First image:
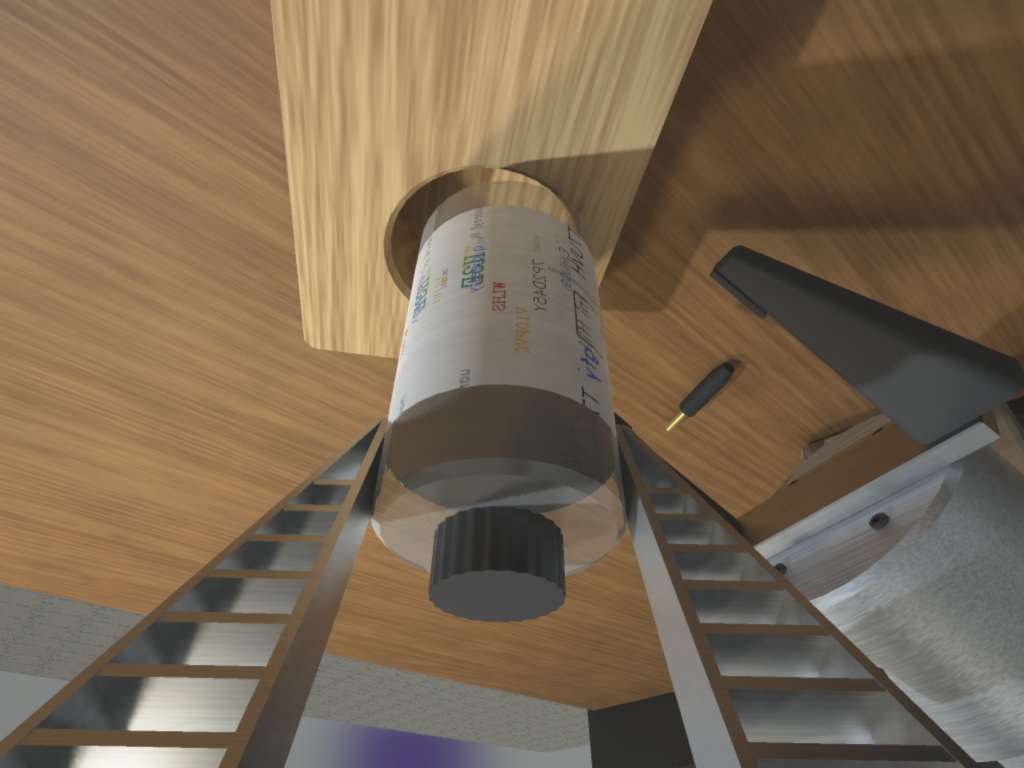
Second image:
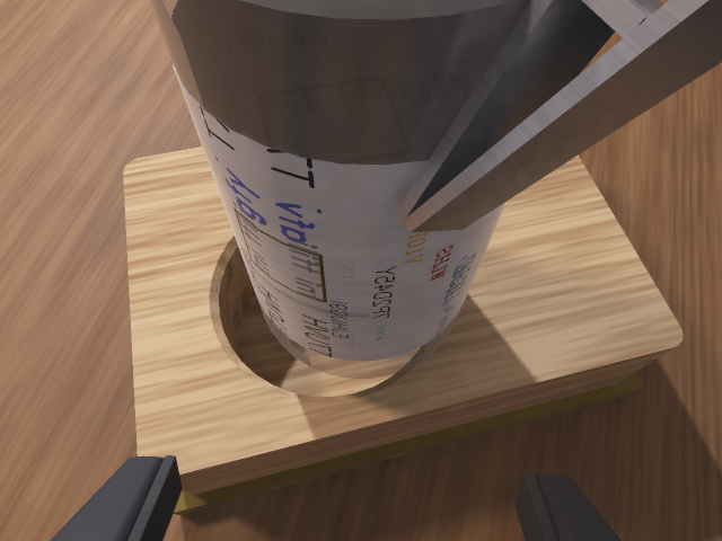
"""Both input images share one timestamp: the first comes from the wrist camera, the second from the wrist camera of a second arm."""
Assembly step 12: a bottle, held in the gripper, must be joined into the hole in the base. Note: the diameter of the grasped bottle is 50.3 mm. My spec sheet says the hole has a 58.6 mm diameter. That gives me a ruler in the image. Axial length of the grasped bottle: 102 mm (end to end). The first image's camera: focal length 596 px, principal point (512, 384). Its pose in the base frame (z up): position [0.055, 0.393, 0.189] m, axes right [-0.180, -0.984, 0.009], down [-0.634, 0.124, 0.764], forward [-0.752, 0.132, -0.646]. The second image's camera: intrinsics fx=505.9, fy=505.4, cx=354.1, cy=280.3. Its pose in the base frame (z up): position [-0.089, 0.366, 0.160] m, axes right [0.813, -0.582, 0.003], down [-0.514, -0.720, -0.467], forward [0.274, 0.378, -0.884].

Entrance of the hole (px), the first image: (485, 258)
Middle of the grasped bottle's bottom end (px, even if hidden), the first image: (506, 254)
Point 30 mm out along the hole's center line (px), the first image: (483, 325)
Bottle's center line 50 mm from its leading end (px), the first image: (503, 382)
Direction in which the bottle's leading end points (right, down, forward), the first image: [0.01, -0.76, 0.65]
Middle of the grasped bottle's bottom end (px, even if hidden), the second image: (360, 285)
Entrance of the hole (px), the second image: (327, 286)
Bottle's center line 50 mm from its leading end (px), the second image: (364, 141)
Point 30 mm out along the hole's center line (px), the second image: (320, 222)
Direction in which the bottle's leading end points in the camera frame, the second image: [0.00, 0.49, 0.87]
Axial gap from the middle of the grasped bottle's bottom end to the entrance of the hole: 0.67 cm
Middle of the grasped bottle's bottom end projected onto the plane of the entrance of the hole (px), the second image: (360, 297)
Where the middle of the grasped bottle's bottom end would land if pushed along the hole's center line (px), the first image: (506, 240)

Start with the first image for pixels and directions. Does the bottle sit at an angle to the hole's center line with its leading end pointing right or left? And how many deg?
Right, 1.2°

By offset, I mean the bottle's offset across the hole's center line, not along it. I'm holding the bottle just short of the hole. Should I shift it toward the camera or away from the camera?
I should shift it away from the camera.

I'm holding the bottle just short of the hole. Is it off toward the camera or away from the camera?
It's off toward the camera.

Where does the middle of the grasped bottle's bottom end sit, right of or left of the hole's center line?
Right

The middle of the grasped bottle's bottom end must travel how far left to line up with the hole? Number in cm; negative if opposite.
+0.64

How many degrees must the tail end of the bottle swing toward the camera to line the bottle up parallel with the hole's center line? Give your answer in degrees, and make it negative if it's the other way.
-0.5

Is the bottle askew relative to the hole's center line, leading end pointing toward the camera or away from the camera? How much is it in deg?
Away, 0.5°

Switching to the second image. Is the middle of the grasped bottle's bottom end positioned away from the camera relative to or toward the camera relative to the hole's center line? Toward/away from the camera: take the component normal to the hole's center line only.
Toward

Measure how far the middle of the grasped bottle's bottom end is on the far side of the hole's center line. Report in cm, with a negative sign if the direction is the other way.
-0.35
